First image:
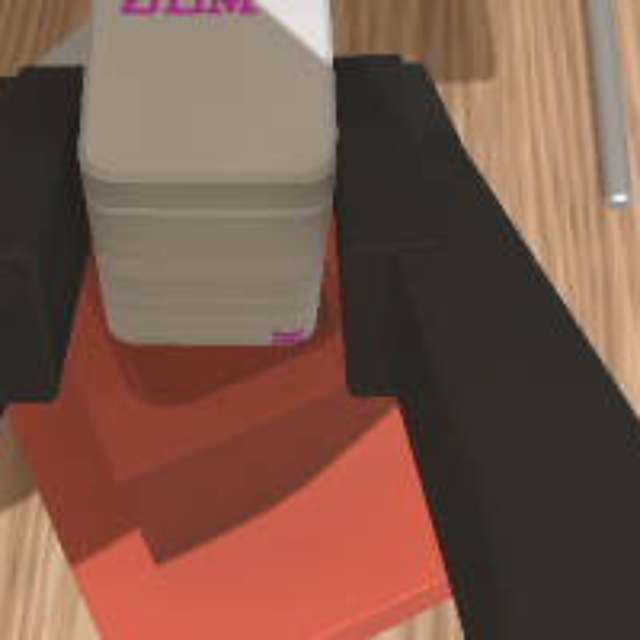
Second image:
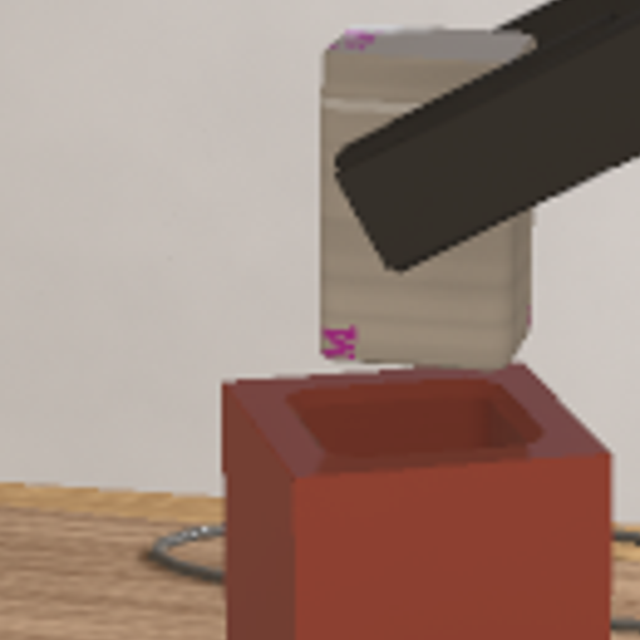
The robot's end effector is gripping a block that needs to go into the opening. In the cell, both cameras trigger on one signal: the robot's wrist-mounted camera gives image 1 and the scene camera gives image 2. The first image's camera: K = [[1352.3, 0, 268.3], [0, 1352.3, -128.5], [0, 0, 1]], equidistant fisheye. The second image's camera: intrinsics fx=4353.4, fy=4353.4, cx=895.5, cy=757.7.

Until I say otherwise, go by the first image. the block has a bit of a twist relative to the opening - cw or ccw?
cw

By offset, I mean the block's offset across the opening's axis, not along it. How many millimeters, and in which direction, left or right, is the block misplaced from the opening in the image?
1.2 mm, right

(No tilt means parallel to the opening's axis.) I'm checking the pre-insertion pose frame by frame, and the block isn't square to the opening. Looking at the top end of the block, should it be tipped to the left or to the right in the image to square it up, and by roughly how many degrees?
To the left, about 4°

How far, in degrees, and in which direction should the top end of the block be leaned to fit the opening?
4° to the left

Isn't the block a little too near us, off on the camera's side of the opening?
Yes

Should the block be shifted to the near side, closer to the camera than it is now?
No

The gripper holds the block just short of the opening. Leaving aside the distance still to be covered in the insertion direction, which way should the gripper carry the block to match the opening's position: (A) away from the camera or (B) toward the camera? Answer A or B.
A
